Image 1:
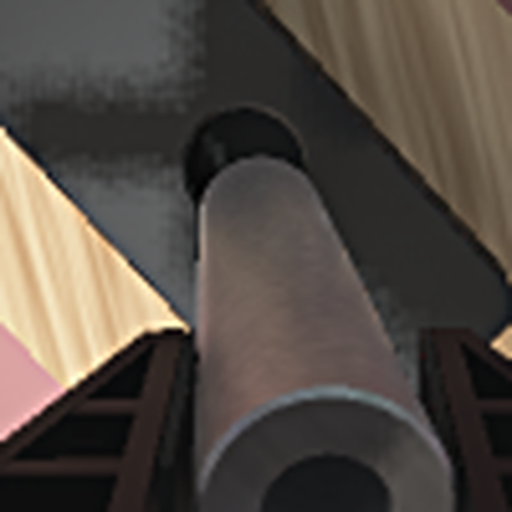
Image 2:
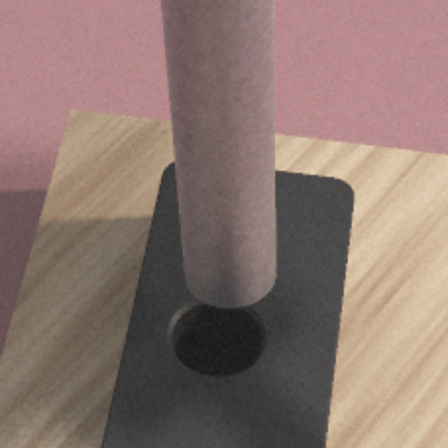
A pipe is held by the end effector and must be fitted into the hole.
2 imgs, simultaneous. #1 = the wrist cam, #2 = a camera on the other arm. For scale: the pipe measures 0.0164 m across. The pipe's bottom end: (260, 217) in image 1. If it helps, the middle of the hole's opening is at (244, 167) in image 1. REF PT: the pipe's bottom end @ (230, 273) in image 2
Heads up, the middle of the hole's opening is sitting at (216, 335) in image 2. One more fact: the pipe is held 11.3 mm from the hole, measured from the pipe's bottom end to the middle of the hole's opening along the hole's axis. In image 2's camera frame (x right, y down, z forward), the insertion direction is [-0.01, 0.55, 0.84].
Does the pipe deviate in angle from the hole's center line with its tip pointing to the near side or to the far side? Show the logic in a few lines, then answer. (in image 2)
If it were straight, the pipe would be seen about 38° from end-on
It's seen about 43° from end-on
Its tail end leans 43 - 38 = 5° to the far side, so its tip points to the near side
=> Near side
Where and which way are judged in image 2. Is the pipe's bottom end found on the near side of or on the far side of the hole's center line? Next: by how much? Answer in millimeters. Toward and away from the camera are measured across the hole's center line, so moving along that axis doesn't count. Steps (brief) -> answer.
Tip at (230, 273), hole at (216, 335)
Gap along the axis ≈ 11.3 mm
Pushed straight in, it lands at (228, 311)
Its miss has a component of 25.3 px to the far side
Scale that way ≈ 4.39 px/mm
Offset = 25.3 / 4.39 = 5.8 mm
=> Far side, 5.8 mm
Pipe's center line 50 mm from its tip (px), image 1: (279, 302)
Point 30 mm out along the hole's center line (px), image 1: (223, 199)
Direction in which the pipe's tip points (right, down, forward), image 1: [-0.07, -0.16, 0.98]
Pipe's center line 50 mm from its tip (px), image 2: (219, 47)
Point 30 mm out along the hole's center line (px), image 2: (221, 231)
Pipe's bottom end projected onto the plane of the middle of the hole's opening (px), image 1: (266, 203)
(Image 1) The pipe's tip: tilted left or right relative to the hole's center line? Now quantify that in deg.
Left, 6°
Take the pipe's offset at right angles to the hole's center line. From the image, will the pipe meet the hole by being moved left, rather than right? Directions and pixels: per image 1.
Yes
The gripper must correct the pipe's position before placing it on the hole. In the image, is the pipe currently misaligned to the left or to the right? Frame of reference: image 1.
To the right
